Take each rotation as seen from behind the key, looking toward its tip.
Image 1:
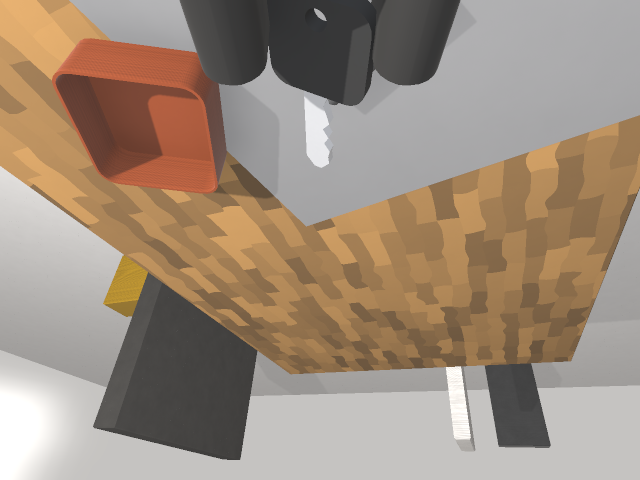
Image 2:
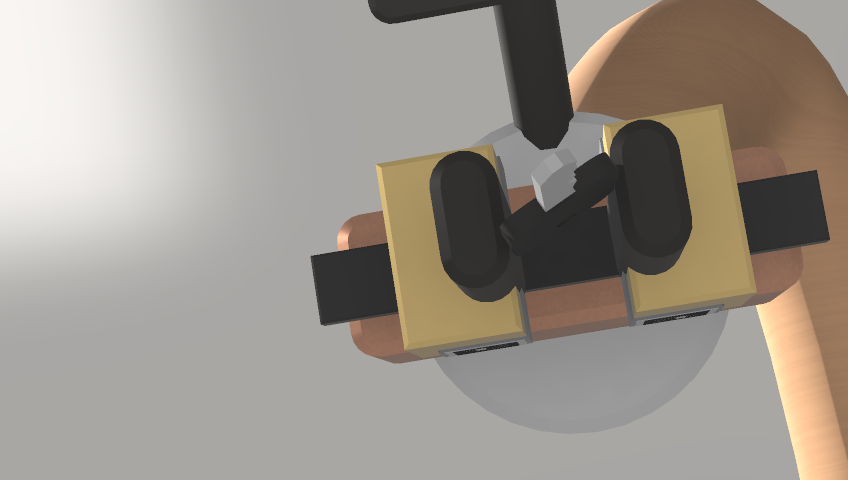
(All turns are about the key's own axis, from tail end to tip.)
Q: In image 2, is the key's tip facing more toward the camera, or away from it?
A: Toward
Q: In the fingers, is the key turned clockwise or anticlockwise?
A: Clockwise
